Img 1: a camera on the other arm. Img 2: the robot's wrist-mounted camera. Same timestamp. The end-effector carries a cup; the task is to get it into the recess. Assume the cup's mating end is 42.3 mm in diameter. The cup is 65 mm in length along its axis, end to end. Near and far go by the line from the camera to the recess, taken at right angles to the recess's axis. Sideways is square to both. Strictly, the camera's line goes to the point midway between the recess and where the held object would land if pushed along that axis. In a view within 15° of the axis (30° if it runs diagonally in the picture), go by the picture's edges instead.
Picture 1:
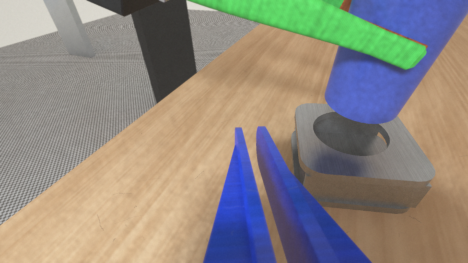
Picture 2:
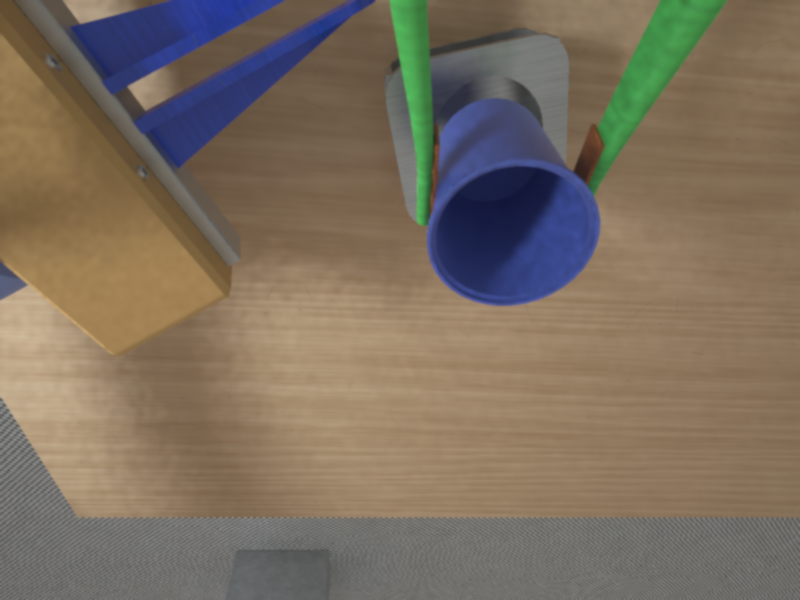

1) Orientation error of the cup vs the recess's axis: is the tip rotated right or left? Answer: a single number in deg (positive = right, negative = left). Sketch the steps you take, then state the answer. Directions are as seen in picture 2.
Tip at [489, 154]
50 mm back along its center line: [504, 215]
If it were straight, that would be at [522, 206]
The difference has a component of 16.3 px left
At about 3.19 px/mm, that's 16.3 / 3.19 = 5.1 mm
Its tail end leans asin(5.1 / 50) = 6° that way, so its tip points right
=> 6
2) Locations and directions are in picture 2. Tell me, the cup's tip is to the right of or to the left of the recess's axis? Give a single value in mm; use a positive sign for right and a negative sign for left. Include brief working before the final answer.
Tip at [489, 154], recess at [487, 136]
Gap along the axis ≈ 27.9 mm
Pushed straight in, it lands at [476, 134]
Its miss has a component of 11.6 px left
Scale that way ≈ 2.21 px/mm
Offset = 11.6 / 2.21 = 5.2 mm
=> -5.2
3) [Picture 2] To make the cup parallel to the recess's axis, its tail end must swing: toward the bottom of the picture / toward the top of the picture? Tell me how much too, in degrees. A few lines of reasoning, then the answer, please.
Tip at [489, 154]
50 mm back along its center line: [504, 215]
If it were straight, that would be at [522, 206]
The difference has a component of 9.1 px toward the bottom of the picture
At about 3.03 px/mm, that's 9.1 / 3.03 = 3.0 mm
Its tail end leans asin(3.0 / 50) = 3° that way, so its tip points toward the top of the picture
=> Up, 3°
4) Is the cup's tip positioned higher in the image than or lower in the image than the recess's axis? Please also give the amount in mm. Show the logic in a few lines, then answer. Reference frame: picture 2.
Tip at [489, 154], recess at [487, 136]
Gap along the axis ≈ 27.9 mm
Pushed straight in, it lands at [476, 134]
Its miss has a component of 2.7 px toward the top of the picture
Scale that way ≈ 2.29 px/mm
Offset = 2.7 / 2.29 = 1.2 mm
=> Higher, 1.2 mm
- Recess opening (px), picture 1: [349, 131]
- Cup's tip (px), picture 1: [360, 100]
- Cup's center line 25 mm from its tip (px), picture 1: [377, 62]
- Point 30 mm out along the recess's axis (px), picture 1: [362, 93]
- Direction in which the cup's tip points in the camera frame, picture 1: [0.01, 0.71, 0.71]
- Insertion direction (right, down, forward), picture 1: [0.04, 0.78, 0.62]
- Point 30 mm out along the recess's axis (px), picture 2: [503, 158]
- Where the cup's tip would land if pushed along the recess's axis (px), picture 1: [348, 135]
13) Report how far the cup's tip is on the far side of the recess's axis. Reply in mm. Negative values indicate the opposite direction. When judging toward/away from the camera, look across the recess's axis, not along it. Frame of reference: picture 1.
-5.4
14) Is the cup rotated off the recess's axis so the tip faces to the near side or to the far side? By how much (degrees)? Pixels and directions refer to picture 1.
Far side, 5°
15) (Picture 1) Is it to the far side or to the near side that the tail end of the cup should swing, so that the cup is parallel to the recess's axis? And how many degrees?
Far side, 5°
